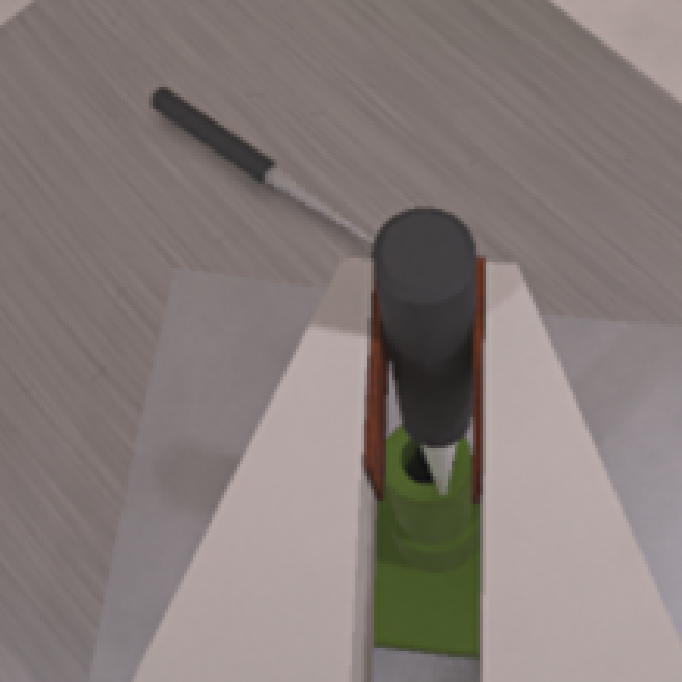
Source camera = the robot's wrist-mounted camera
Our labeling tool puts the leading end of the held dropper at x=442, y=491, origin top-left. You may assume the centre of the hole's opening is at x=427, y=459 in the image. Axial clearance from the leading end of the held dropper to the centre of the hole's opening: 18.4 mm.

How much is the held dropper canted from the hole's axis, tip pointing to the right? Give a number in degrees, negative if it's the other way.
0
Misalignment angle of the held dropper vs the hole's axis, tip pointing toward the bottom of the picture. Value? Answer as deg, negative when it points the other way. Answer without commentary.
0
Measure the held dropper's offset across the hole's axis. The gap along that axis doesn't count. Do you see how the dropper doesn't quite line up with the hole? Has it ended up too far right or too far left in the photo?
It's ended up too far right.
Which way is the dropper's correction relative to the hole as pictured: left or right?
Left
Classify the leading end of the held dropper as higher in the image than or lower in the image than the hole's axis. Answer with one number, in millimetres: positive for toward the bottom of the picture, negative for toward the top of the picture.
9.8
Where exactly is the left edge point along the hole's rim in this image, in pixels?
x=400, y=458
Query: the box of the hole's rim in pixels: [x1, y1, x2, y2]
[400, 433, 453, 484]
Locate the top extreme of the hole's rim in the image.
x=427, y=433
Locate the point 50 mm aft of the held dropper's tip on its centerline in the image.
x=436, y=414
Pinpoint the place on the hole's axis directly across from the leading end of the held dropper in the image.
x=423, y=435
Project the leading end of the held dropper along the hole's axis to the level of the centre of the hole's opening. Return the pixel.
x=444, y=510
